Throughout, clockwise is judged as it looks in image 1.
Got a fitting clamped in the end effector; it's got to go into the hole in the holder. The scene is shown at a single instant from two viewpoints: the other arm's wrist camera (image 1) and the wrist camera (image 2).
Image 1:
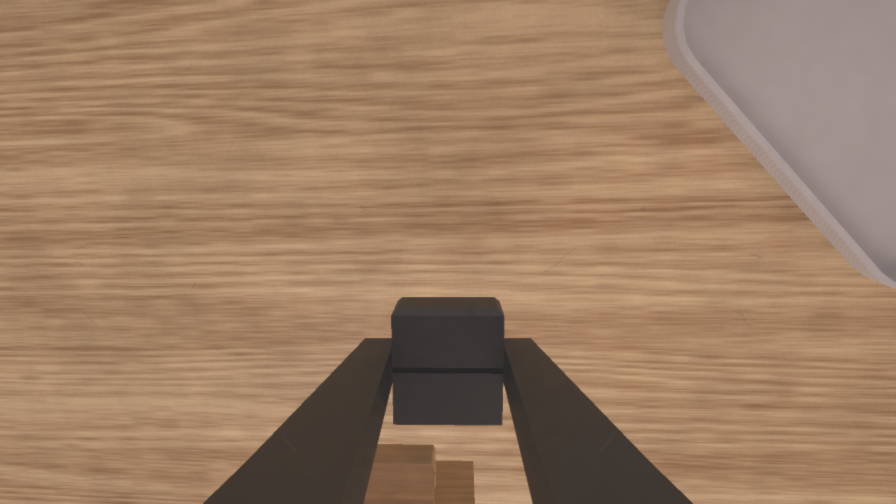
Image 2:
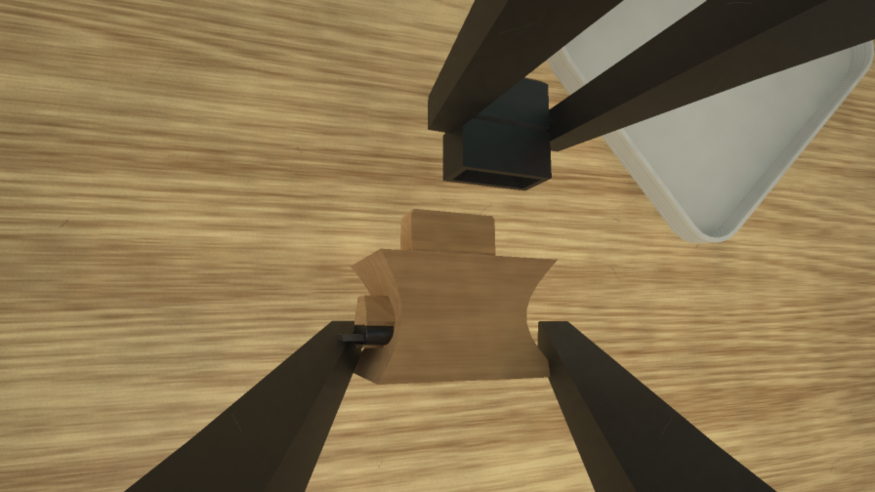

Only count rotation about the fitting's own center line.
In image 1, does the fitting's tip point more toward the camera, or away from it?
toward

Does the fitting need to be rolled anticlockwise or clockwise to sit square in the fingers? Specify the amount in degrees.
clockwise, 22.5°

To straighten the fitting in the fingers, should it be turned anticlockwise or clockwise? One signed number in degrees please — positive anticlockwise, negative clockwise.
-22.5
